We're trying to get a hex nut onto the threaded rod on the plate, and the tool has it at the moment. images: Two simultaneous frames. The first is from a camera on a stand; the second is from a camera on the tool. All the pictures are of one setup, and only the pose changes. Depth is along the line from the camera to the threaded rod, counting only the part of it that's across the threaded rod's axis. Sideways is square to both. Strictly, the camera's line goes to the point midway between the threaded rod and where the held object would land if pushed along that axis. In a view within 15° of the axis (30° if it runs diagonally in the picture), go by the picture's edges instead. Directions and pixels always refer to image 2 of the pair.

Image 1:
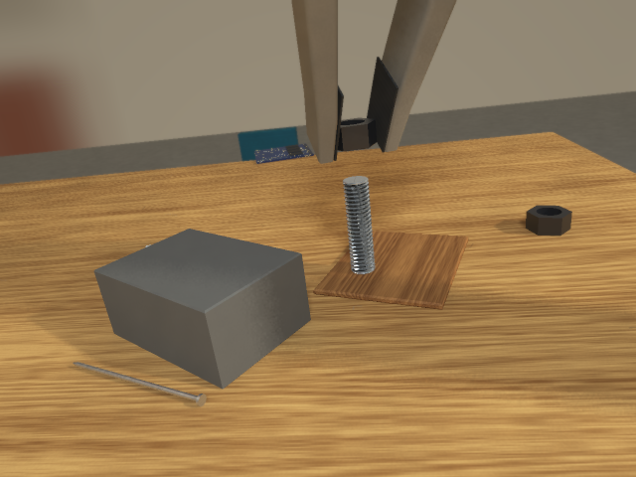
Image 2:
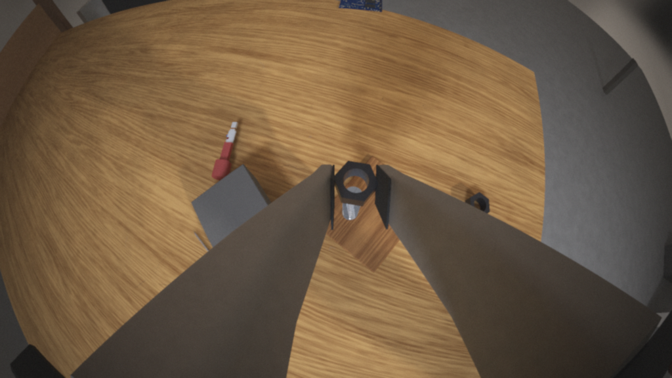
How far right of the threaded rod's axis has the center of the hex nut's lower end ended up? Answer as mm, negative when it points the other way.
0.0
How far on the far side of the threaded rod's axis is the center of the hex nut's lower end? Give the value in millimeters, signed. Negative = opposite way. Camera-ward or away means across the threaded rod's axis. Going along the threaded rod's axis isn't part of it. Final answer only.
0.1
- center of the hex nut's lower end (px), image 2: (354,187)
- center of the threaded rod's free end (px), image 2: (353,195)
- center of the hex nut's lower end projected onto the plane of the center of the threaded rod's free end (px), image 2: (353,195)
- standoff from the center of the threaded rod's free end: 15.3 mm

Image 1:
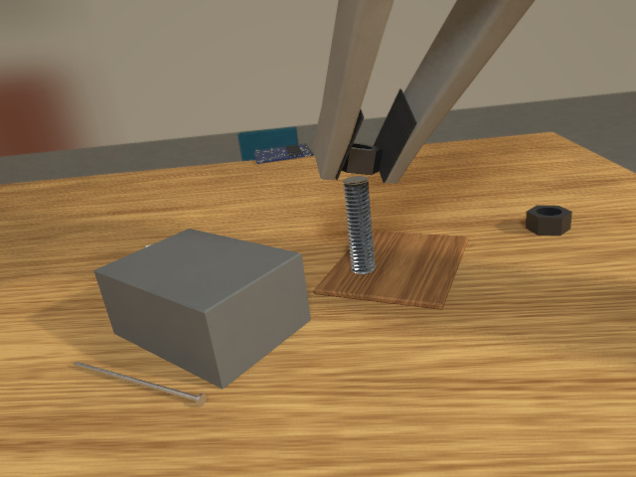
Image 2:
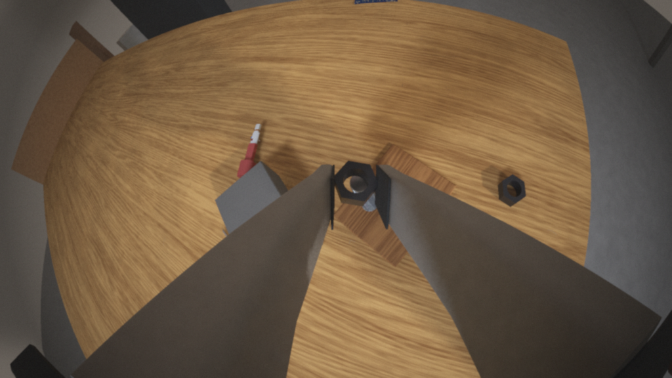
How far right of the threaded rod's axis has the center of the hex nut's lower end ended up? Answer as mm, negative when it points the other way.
-3.6
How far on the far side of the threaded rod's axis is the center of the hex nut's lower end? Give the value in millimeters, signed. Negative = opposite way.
-3.9
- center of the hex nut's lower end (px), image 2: (354,187)
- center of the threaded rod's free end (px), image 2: (359,181)
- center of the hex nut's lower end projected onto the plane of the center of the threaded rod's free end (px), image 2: (356,190)
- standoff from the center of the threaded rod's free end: 6.0 mm

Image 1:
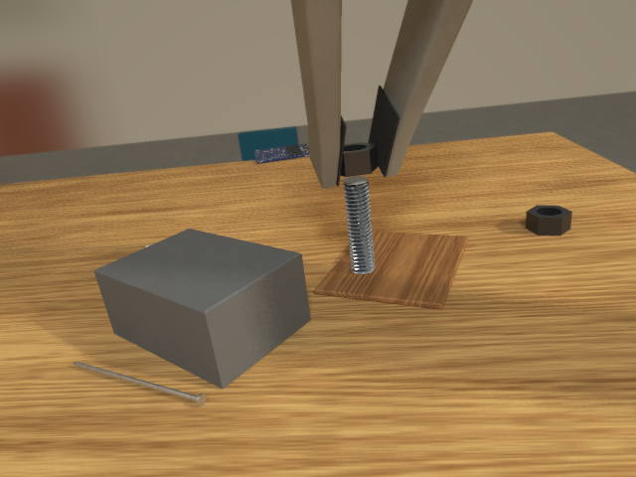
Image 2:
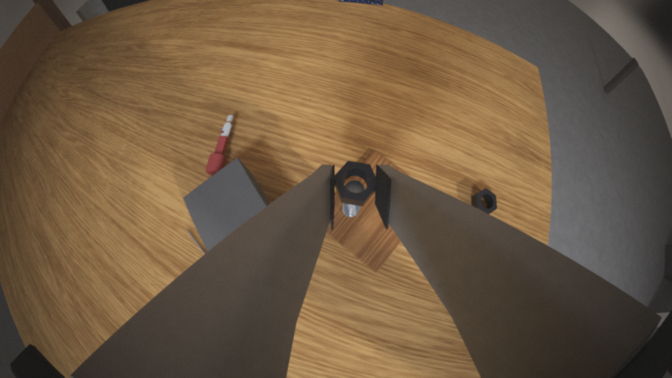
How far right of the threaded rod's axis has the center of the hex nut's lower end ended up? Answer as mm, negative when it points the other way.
0.0
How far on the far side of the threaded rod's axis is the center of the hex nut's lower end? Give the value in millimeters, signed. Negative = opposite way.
0.0
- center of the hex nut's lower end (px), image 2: (354,187)
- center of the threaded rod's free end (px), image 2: (354,189)
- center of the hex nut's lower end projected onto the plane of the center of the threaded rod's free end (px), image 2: (354,189)
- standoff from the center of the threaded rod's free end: 4.2 mm

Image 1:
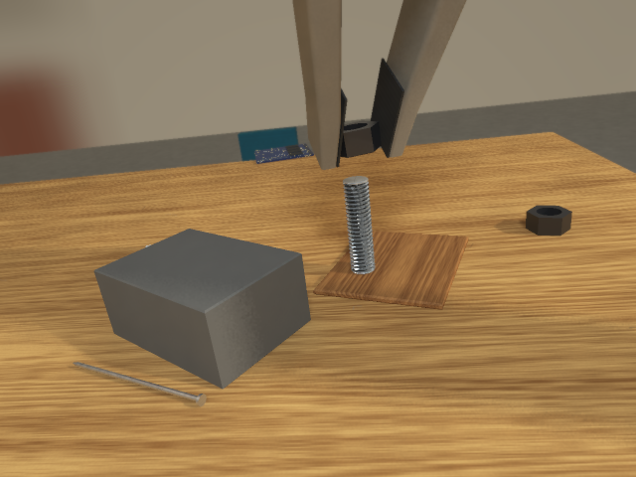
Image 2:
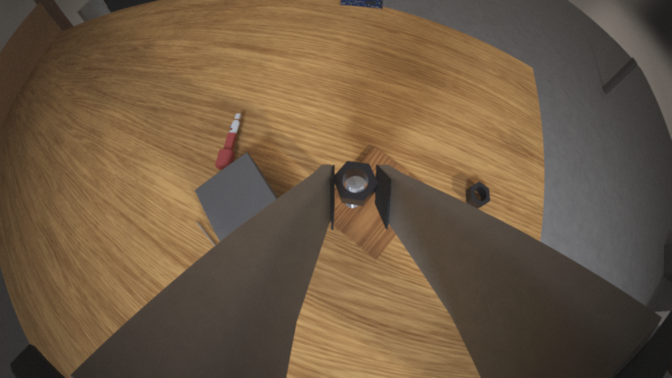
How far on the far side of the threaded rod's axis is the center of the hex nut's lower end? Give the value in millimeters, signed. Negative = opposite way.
-9.3
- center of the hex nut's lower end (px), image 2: (355,187)
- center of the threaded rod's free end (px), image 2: (356,180)
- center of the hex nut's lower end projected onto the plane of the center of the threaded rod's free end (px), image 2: (353,195)
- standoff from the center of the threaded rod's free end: 15.0 mm

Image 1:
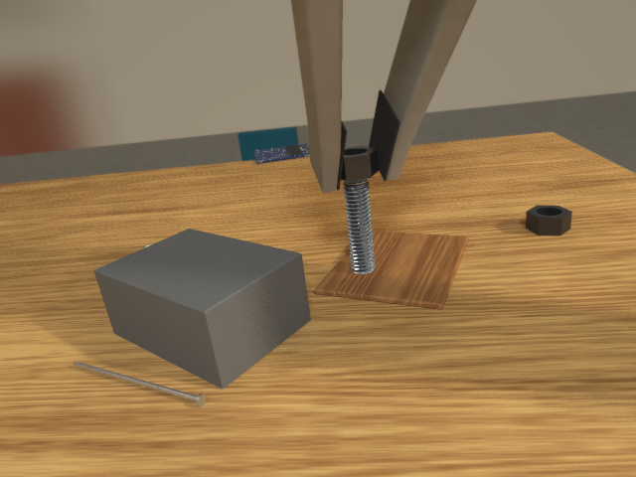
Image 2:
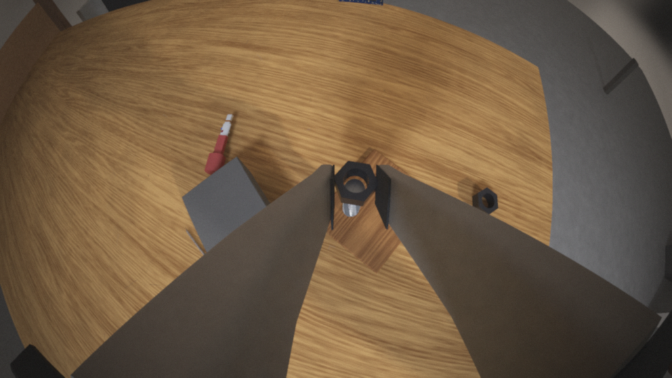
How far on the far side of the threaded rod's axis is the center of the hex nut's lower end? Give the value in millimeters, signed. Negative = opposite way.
-0.1
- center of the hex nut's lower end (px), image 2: (354,187)
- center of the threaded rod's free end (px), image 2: (354,188)
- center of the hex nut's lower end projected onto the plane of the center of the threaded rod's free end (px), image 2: (354,188)
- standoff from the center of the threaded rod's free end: 2.5 mm
